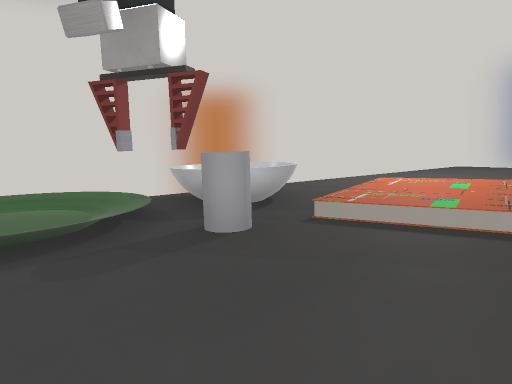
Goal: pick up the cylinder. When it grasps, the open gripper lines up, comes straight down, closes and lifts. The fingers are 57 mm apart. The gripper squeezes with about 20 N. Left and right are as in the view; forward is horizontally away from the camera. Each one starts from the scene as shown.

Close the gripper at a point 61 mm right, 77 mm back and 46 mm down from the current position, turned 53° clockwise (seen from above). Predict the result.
It slips out as the fingers close.

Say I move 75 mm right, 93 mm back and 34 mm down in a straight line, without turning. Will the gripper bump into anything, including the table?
Yes

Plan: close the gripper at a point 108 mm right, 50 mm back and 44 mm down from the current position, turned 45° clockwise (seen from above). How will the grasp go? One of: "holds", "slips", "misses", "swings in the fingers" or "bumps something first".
misses

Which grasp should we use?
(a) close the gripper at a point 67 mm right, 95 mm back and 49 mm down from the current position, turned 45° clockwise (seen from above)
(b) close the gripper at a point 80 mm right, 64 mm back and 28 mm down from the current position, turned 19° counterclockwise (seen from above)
(b)

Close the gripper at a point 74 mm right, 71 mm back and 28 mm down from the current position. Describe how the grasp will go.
It's held firmly, and lifts cleanly.

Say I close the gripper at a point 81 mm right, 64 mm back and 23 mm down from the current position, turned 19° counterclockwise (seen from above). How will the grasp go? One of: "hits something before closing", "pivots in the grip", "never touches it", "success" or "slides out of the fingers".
success

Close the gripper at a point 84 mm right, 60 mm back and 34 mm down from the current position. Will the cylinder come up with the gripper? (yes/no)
yes

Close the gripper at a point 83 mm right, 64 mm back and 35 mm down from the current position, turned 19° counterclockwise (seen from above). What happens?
It's held firmly, and lifts cleanly.

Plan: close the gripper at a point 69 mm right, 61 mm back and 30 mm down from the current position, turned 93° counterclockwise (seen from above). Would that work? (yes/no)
yes
